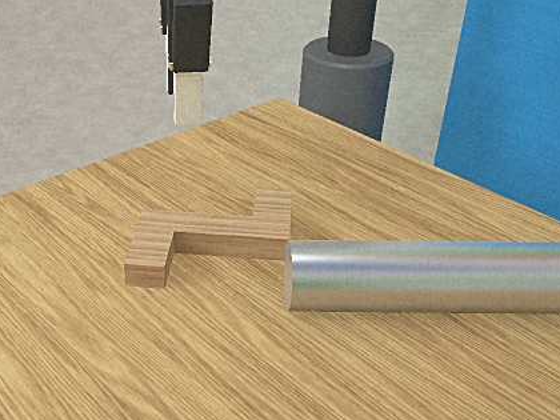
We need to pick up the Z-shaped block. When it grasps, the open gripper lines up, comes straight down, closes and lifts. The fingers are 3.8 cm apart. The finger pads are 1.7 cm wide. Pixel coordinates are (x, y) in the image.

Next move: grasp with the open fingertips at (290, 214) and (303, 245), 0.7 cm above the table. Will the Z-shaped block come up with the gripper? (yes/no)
no
